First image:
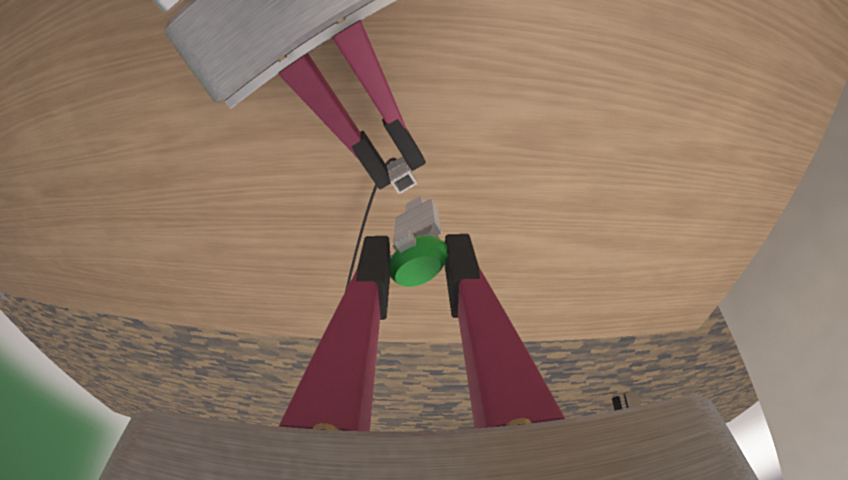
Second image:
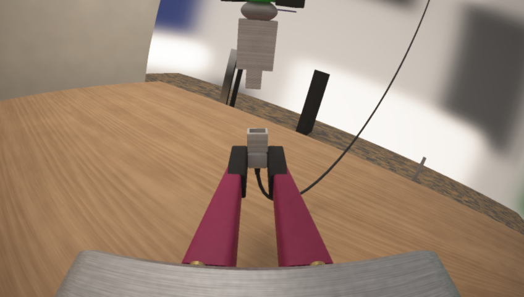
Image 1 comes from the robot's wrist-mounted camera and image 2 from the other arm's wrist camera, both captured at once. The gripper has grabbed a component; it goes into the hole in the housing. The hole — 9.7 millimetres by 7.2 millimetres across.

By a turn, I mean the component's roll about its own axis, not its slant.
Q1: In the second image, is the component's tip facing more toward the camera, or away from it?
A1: away
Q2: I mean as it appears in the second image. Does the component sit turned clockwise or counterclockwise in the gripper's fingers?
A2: counterclockwise
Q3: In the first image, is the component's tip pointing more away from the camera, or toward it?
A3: away
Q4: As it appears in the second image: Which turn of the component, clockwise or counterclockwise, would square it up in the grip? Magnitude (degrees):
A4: 28° clockwise
